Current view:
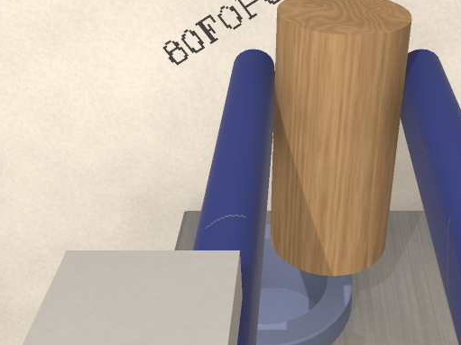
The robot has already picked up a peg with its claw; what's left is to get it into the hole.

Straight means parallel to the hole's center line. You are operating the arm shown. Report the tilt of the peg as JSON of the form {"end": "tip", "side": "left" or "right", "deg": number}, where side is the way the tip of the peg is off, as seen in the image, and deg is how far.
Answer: {"end": "tip", "side": "left", "deg": 3}
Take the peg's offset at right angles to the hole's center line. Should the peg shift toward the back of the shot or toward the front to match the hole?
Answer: Toward the front
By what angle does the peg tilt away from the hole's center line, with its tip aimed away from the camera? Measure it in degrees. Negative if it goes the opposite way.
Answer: -3
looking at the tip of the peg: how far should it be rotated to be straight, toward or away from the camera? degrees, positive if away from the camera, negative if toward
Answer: +3°
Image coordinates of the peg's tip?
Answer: (327, 236)
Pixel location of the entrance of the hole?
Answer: (269, 277)
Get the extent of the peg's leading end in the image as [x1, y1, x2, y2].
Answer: [270, 202, 385, 275]
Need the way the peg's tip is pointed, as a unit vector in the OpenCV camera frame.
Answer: [-0.05, 0.92, 0.39]
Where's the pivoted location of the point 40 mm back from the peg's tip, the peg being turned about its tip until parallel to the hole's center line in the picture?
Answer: (331, 64)
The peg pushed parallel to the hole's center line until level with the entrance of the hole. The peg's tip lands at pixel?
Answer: (327, 264)
